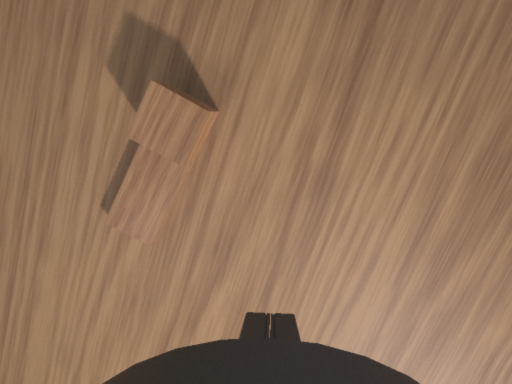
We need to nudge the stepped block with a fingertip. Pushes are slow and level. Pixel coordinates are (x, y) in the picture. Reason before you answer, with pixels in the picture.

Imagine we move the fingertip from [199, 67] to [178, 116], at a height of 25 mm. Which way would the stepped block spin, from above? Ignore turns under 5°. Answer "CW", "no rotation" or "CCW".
Center of mass: [166, 147]
The line of the push goes through the center of mass.
That leaves almost no lever to turn it.
Answer: no rotation
